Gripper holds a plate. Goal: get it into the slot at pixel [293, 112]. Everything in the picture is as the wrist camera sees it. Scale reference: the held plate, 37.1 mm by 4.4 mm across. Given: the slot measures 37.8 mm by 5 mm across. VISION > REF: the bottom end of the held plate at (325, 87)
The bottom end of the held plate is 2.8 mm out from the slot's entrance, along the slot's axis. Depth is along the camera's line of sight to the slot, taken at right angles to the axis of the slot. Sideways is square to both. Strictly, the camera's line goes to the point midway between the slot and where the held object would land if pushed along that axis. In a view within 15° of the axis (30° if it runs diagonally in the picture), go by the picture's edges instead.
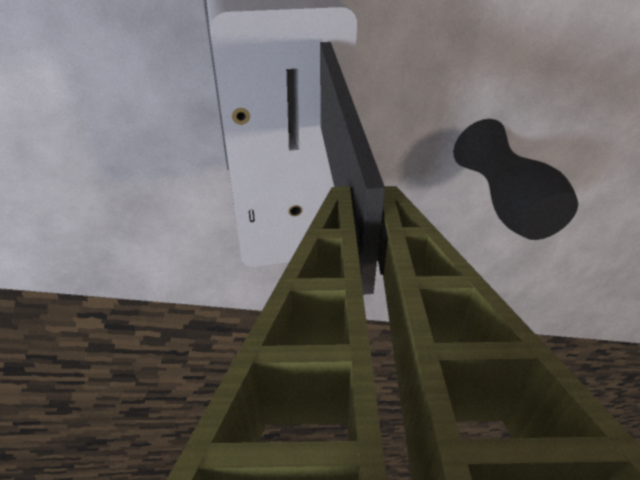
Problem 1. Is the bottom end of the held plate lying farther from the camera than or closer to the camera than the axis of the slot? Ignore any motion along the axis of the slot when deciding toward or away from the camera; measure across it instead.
closer

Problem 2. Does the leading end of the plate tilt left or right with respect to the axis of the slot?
right

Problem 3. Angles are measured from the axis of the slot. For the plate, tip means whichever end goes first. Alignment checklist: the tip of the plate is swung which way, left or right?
right

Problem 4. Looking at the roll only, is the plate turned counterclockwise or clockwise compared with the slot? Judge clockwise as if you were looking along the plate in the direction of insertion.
counterclockwise

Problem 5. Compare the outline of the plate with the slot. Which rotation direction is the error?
Counterclockwise

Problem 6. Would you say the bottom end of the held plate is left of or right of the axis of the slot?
right

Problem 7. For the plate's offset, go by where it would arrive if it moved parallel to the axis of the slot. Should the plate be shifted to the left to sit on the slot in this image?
Yes

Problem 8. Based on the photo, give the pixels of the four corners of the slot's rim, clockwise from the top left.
(286, 69), (298, 68), (299, 149), (288, 150)

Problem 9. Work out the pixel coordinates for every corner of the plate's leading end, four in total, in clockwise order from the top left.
(319, 41), (330, 41), (330, 127), (320, 128)

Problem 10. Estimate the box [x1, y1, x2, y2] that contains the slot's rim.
[286, 68, 299, 150]

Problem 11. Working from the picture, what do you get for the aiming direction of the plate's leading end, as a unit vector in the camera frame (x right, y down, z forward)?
[-0.11, -0.67, 0.74]

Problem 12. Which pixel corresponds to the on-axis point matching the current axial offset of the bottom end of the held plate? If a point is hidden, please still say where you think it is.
(294, 114)

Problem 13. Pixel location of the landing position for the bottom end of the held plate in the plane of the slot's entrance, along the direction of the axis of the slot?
(323, 85)
